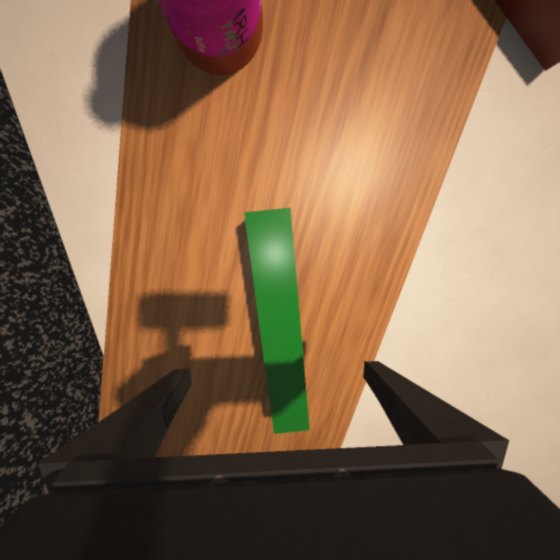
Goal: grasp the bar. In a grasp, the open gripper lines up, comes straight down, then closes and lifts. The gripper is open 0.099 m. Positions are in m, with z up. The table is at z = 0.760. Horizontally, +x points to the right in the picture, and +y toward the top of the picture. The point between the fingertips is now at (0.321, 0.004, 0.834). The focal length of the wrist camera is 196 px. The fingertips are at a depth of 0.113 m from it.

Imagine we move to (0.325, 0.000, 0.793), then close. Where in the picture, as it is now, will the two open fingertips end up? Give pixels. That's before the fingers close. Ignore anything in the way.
(218, 343) and (344, 338)

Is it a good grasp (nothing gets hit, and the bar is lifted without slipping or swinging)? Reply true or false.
false

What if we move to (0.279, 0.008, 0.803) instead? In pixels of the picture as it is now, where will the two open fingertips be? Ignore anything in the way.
(147, 341) and (286, 336)

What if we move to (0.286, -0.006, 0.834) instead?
(130, 391) and (302, 384)

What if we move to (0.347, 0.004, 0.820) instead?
(240, 359) and (391, 353)
